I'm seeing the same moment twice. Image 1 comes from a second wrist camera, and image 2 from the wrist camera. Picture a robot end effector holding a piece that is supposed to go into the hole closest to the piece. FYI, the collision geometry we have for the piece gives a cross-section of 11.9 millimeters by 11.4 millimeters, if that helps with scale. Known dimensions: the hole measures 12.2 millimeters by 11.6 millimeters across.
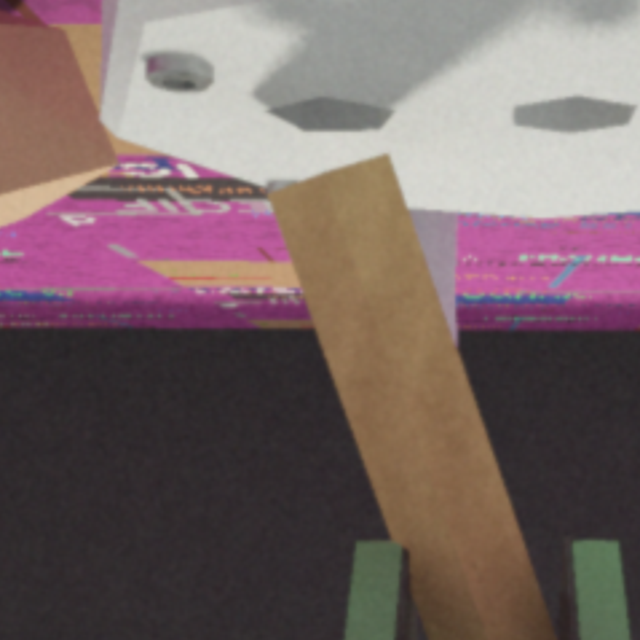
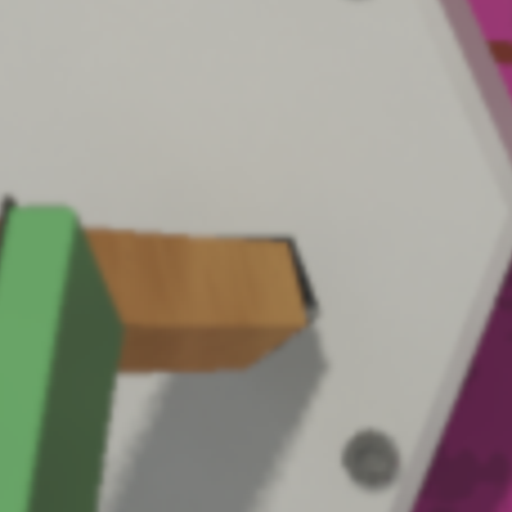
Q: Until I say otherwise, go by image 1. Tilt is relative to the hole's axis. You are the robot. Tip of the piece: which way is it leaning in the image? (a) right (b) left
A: b

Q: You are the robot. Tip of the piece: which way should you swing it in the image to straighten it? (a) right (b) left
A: a

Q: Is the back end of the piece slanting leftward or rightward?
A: It slants rightward.

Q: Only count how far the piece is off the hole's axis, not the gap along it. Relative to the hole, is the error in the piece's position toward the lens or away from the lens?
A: Away from the lens

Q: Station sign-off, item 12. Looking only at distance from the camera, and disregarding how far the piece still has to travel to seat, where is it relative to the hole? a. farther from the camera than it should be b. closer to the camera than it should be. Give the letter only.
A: a

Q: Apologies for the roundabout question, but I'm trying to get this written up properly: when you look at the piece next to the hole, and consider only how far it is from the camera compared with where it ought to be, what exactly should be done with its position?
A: Move it closer to the camera

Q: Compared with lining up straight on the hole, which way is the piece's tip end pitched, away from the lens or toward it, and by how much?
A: Toward the lens, 9°

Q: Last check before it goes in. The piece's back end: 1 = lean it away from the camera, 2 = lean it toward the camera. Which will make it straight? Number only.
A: 2

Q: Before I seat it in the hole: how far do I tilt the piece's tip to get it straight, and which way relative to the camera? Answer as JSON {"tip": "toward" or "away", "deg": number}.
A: {"tip": "away", "deg": 9}
